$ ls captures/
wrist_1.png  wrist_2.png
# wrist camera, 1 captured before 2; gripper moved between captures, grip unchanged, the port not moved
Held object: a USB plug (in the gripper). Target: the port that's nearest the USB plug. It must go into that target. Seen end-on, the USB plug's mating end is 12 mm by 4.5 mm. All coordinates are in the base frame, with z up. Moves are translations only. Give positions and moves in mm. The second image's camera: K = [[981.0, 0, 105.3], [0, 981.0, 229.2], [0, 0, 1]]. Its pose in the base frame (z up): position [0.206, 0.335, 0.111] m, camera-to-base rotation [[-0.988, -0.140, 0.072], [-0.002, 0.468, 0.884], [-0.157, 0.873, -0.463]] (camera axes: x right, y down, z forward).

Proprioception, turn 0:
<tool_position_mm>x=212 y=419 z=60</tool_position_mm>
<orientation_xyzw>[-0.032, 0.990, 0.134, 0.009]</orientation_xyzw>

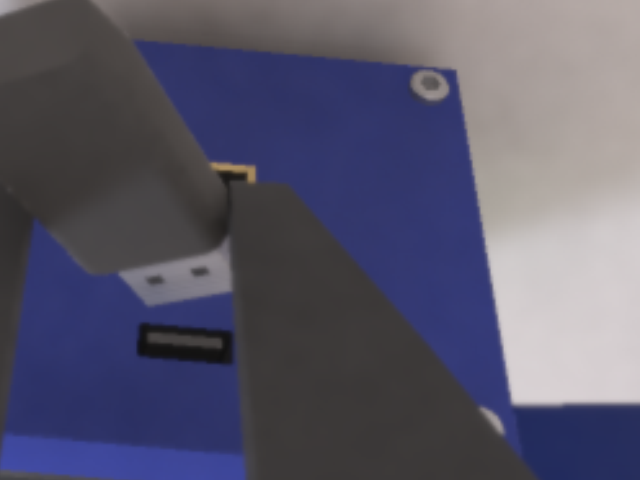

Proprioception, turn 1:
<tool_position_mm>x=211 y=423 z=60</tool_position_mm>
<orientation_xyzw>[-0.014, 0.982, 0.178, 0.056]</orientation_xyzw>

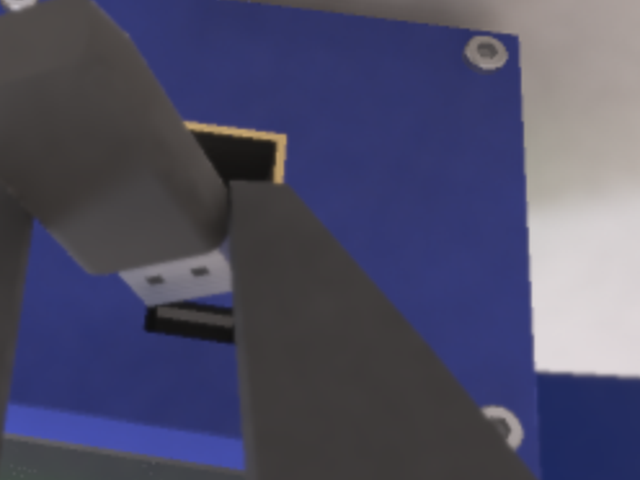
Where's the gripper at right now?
x=211 y=423 z=60
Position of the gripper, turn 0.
x=212 y=419 z=60
